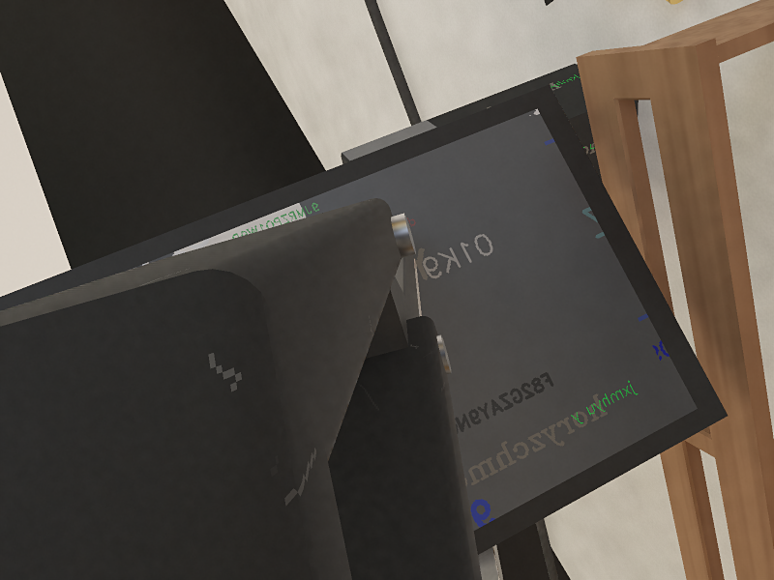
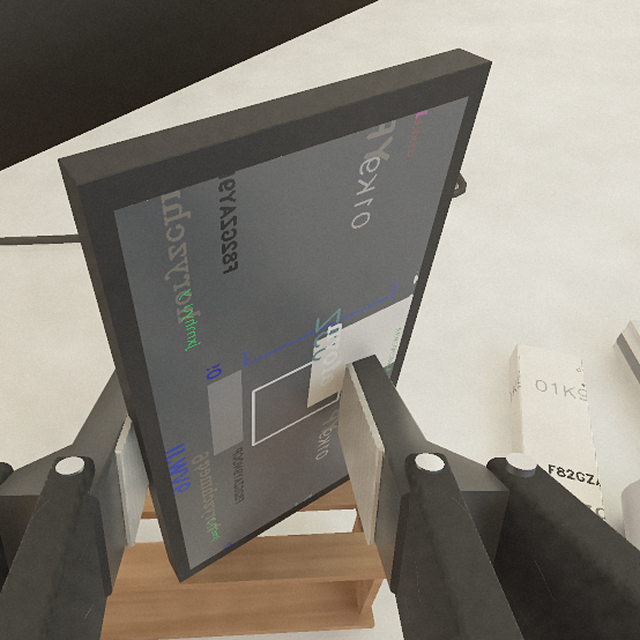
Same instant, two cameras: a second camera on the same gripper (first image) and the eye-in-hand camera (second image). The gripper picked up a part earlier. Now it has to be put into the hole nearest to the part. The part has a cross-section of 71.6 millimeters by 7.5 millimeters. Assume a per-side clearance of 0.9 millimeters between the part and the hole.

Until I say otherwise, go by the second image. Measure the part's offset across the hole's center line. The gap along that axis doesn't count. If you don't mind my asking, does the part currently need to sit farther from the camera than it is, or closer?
closer
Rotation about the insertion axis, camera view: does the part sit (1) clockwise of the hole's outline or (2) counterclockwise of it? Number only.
2
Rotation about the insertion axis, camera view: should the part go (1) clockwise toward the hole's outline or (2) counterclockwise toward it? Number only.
1
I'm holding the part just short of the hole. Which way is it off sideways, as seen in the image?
Right.
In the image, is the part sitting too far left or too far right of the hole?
Right
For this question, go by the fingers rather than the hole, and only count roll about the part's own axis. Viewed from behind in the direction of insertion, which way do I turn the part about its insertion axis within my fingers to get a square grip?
Clockwise
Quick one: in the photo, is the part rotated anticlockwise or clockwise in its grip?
It's rotated anticlockwise in its grip.
